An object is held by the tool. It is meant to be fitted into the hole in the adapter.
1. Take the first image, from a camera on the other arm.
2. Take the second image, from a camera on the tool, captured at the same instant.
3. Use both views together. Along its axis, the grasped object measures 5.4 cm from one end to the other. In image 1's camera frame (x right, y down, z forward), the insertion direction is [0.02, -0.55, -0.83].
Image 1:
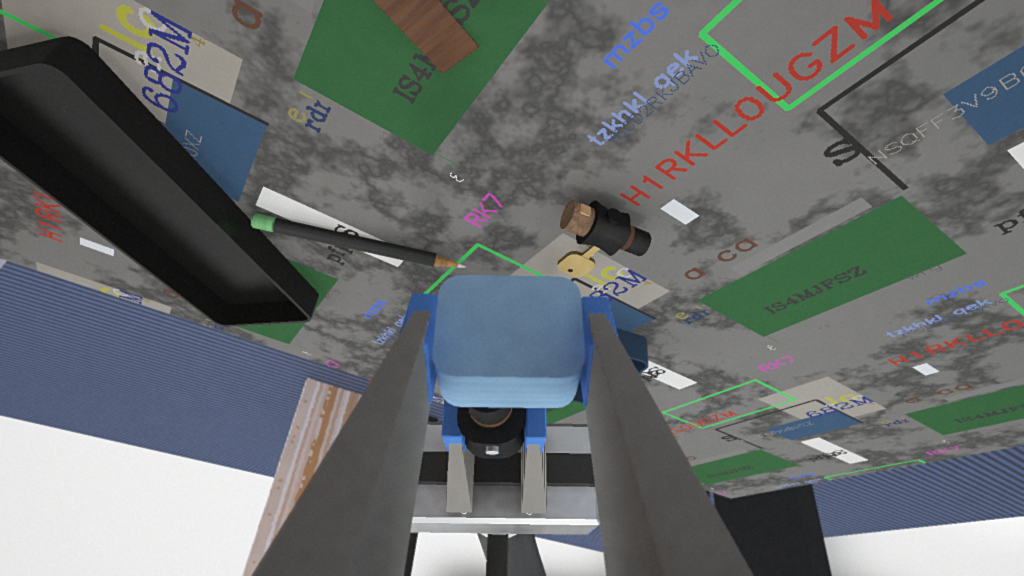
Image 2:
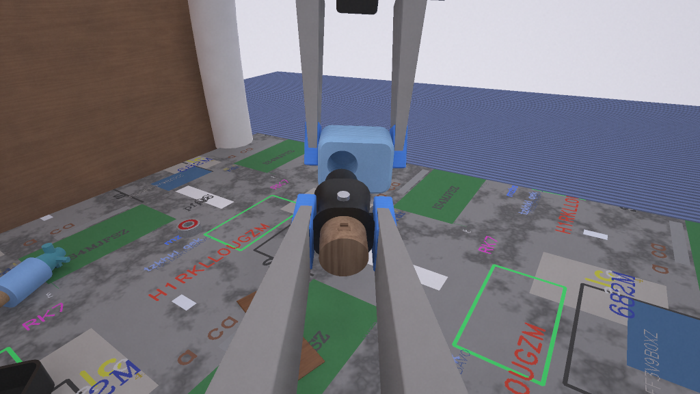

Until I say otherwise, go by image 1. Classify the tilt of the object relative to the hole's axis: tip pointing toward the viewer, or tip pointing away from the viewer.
Toward
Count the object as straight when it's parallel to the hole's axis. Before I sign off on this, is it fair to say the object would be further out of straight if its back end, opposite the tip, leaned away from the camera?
Yes
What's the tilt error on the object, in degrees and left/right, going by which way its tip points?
3° left
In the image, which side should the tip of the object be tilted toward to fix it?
Right
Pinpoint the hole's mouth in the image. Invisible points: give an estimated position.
(486, 364)
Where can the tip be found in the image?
(487, 391)
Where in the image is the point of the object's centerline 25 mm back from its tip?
(492, 413)
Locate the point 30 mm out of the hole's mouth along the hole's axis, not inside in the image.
(488, 402)
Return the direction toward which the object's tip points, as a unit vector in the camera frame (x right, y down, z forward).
[-0.03, -0.50, -0.87]
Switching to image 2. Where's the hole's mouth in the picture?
(342, 165)
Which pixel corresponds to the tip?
(341, 182)
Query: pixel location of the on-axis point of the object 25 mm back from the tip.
(342, 212)
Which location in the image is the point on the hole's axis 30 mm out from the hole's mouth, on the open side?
(341, 191)
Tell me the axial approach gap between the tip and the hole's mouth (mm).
20.5 mm
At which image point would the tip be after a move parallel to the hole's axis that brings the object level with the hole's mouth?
(342, 165)
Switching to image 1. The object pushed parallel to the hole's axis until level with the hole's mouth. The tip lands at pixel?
(485, 364)
